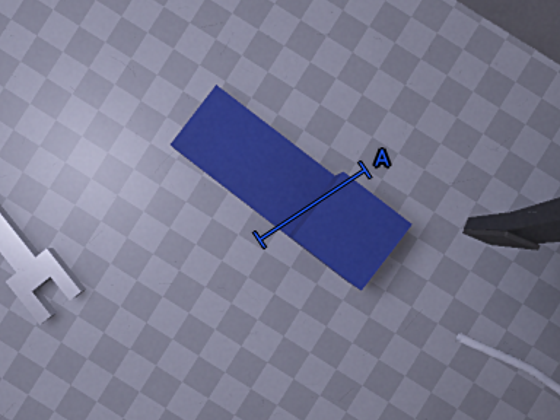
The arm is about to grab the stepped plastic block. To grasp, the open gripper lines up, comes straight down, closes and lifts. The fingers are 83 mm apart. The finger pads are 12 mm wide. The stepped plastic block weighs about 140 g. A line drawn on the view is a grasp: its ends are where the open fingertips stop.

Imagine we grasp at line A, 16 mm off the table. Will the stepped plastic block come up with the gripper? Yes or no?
No
